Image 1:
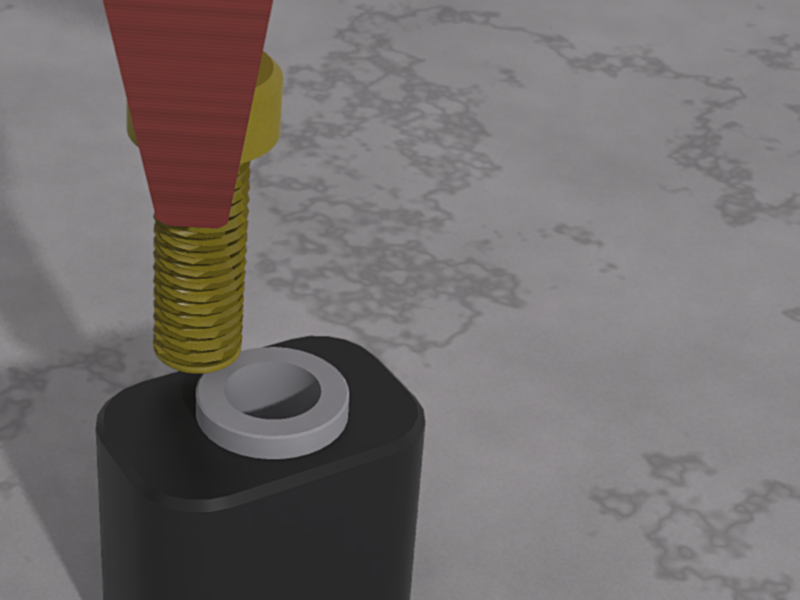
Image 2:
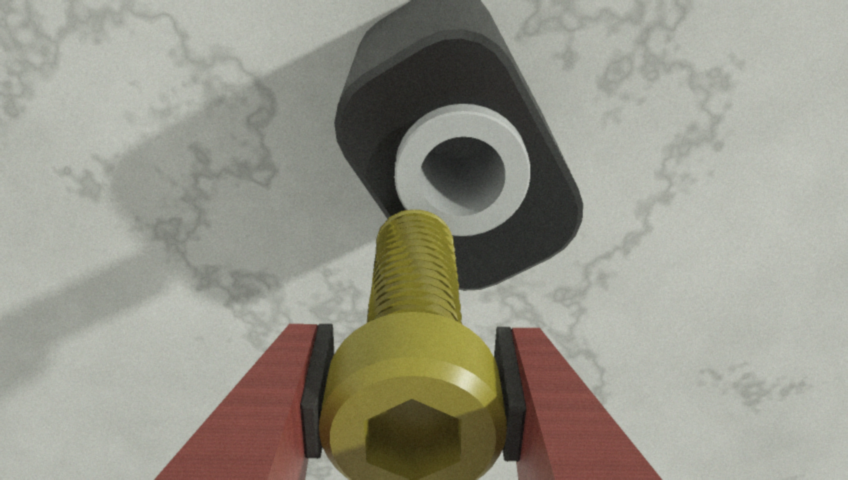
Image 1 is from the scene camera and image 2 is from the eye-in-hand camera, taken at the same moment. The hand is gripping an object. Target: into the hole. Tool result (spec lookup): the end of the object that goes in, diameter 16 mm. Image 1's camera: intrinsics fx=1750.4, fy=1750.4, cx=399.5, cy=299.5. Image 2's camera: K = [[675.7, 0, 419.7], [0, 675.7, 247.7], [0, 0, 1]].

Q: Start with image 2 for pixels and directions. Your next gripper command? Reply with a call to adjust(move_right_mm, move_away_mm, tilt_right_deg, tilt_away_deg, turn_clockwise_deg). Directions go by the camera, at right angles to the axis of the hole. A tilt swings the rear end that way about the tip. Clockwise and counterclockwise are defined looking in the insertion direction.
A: adjust(9.9, -13.3, 0, 2, 0)
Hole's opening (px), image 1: (272, 389)
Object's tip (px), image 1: (197, 349)
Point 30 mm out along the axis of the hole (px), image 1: (276, 242)
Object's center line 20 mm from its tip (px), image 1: (200, 253)
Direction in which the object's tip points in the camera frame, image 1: [-0.09, 0.83, 0.56]
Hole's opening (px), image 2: (462, 177)
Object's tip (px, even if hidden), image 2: (415, 242)
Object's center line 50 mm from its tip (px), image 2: (413, 411)
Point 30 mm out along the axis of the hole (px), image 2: (472, 255)
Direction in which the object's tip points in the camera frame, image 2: [0.00, -0.47, 0.88]
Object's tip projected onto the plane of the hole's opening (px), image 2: (415, 239)
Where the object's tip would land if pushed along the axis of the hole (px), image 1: (197, 355)
